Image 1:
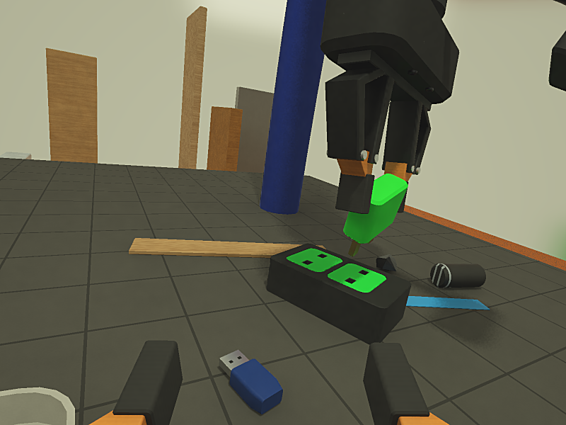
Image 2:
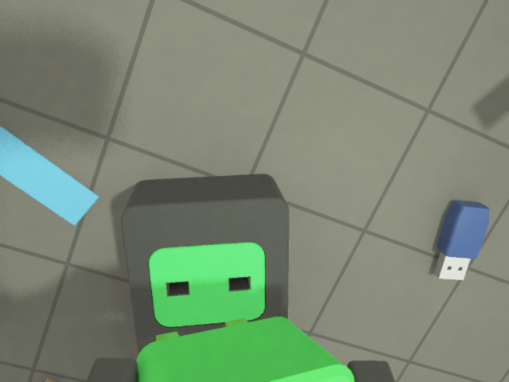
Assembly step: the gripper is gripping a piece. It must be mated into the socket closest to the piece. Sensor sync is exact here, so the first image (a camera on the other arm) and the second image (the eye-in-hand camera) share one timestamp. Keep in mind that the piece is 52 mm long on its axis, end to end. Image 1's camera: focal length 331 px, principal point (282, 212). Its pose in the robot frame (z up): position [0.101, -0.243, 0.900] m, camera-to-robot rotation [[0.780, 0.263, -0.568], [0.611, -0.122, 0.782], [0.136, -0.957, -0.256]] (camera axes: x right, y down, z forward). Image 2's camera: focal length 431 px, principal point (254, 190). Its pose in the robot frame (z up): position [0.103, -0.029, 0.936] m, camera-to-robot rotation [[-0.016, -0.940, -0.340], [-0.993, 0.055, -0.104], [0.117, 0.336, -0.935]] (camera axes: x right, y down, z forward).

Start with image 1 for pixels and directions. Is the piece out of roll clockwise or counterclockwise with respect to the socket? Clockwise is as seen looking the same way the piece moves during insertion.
clockwise
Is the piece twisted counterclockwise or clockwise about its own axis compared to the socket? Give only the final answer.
clockwise
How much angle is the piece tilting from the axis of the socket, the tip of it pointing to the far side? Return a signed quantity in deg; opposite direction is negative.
20
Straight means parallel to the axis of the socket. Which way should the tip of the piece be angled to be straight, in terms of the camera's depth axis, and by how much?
Toward the camera, 20°
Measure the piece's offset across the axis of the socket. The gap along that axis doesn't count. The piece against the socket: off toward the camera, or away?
away
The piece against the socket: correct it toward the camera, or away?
toward the camera
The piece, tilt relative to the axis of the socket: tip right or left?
left
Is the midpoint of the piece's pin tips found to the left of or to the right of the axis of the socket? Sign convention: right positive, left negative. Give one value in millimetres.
-1.9
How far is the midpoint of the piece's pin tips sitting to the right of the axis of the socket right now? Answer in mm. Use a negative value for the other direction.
-1.9
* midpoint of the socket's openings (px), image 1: (357, 276)
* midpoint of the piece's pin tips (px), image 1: (360, 247)
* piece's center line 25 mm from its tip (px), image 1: (371, 220)
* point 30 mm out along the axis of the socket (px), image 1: (365, 237)
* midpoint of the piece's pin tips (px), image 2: (201, 332)
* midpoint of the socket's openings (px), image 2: (209, 286)
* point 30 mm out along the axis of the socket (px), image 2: (211, 342)
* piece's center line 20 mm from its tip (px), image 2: (220, 360)
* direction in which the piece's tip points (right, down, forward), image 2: [-0.37, -0.08, 0.92]
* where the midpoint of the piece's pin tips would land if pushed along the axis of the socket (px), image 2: (201, 294)
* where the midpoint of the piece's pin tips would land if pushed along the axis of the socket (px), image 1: (355, 273)
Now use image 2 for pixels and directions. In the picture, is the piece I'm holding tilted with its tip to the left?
Yes
